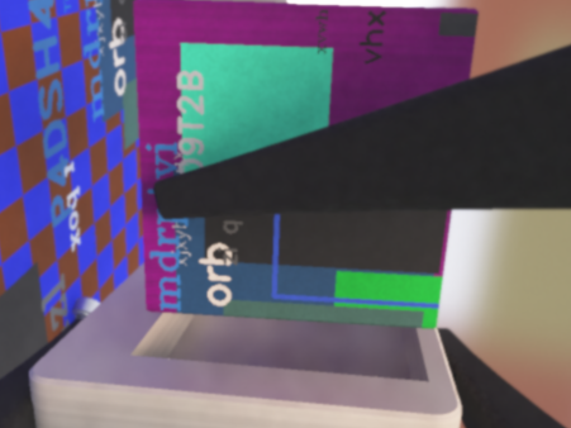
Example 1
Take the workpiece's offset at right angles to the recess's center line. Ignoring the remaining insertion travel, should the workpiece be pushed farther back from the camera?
Yes.
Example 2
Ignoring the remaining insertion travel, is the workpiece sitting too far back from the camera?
No.
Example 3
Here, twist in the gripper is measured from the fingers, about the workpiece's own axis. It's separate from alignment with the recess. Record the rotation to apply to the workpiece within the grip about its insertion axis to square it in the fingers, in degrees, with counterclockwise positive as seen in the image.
-26°
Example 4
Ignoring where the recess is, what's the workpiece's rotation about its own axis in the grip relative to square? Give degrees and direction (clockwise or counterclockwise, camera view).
26° counterclockwise
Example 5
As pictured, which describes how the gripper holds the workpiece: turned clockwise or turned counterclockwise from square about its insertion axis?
It's held turned counterclockwise from square.
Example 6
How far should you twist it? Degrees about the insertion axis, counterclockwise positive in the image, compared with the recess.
-3
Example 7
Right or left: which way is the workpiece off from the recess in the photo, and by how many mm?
Right, 0.8 mm
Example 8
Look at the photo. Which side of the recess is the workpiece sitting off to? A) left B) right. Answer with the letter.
B
